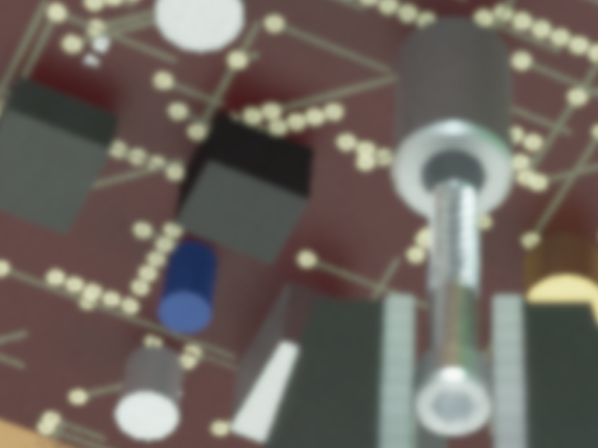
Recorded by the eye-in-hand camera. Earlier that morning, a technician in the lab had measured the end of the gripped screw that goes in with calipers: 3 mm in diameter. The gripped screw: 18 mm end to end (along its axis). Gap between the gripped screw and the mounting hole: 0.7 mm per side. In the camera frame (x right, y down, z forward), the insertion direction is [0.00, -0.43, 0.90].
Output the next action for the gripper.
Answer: It's lined up and straight, so push it straight in.
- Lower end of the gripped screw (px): [454, 198]
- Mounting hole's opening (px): [453, 176]
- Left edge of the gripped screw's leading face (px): [430, 198]
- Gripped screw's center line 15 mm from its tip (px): [453, 370]
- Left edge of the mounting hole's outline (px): [419, 176]
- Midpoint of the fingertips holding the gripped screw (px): [453, 353]
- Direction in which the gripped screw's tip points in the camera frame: [0.00, -0.43, 0.90]
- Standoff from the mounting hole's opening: 2.1 mm
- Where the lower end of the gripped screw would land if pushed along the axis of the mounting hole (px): [454, 177]
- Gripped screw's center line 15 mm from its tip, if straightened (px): [453, 371]
